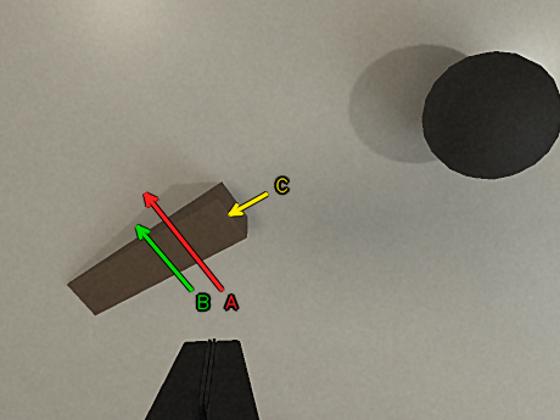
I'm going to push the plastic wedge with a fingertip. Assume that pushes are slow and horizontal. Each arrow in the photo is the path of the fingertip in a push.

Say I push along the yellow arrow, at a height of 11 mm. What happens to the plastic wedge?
It slides along with almost no turn.
